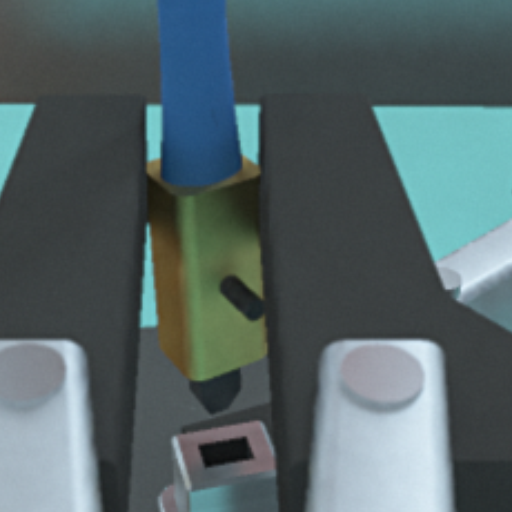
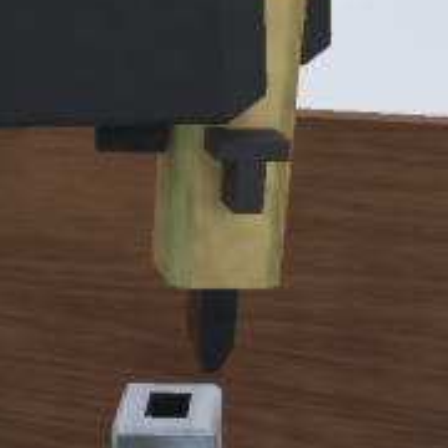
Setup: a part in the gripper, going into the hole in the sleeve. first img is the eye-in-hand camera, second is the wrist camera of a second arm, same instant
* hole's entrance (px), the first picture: [226, 451]
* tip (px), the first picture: [216, 408]
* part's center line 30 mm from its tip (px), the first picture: [198, 109]
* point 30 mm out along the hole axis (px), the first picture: [220, 165]
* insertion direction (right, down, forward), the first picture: [0.03, 0.87, 0.49]
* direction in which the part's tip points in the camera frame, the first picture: [0.06, 0.90, 0.43]
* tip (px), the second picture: [207, 368]
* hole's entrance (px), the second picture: [168, 404]
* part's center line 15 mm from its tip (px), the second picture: [223, 144]
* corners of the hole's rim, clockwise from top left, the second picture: [150, 392], [191, 392], [187, 418], [143, 417]
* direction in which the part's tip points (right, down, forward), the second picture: [-0.05, 0.88, 0.47]
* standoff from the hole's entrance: 2.7 mm
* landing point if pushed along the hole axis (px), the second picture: [207, 404]
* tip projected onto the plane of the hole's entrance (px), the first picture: [217, 431]
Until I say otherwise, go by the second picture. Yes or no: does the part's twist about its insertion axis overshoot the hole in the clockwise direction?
No
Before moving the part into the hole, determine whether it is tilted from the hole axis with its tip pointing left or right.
left
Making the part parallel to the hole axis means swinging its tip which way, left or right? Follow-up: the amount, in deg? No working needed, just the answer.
right, 4°
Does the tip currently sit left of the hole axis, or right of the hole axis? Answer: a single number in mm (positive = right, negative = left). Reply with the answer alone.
2.8
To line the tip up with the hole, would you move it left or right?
left
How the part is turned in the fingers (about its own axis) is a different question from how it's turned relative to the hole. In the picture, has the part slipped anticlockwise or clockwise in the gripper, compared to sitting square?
anticlockwise
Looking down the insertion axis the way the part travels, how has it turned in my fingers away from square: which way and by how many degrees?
Counterclockwise, 28 degrees
